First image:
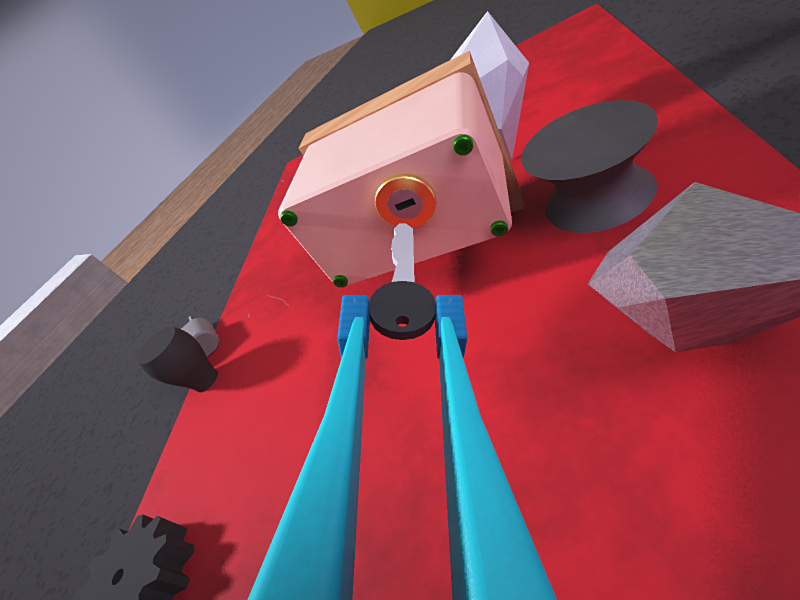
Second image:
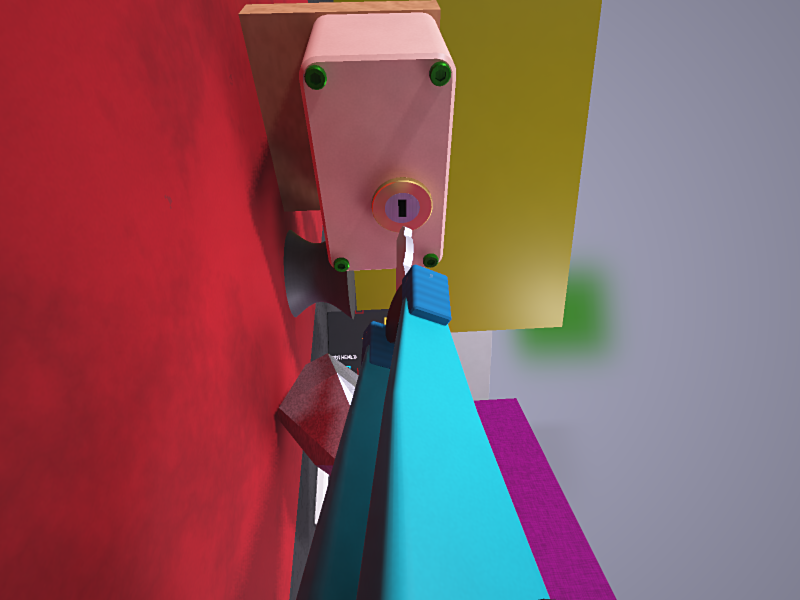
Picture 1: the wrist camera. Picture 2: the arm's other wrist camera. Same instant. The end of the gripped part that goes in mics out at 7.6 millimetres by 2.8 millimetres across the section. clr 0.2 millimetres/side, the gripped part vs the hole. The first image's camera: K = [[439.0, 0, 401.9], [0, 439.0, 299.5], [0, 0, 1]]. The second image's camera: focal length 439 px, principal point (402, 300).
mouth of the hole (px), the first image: (405, 204)
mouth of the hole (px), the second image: (402, 208)
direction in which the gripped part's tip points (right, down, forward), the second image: [0.00, -0.75, 0.66]
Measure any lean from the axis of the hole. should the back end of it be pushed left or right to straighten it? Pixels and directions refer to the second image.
right
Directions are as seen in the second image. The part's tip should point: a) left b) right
a
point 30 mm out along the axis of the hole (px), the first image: (398, 256)
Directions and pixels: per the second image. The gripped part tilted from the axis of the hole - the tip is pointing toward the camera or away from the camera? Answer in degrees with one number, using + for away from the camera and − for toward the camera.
-3
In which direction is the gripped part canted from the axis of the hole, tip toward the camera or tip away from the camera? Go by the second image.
toward
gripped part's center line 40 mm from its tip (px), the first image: (402, 311)
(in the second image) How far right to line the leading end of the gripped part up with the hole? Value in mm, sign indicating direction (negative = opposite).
0.0
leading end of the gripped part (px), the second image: (404, 229)
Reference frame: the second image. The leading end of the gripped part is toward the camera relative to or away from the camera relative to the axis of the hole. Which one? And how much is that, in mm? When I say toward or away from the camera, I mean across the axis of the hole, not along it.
0.0 mm
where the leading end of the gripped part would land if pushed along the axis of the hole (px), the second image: (402, 208)
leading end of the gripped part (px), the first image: (402, 226)
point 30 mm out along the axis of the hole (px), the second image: (407, 257)
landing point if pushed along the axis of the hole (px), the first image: (405, 204)
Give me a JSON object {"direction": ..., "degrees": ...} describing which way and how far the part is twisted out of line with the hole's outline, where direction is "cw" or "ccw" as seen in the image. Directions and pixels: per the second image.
{"direction": "cw", "degrees": 27}
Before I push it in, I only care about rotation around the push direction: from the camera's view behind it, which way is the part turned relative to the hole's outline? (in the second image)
Clockwise
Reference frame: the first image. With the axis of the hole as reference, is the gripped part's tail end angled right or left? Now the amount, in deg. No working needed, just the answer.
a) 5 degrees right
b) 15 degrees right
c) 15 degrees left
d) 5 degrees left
a
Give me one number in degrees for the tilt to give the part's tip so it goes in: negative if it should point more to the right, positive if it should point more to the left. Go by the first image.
-5°
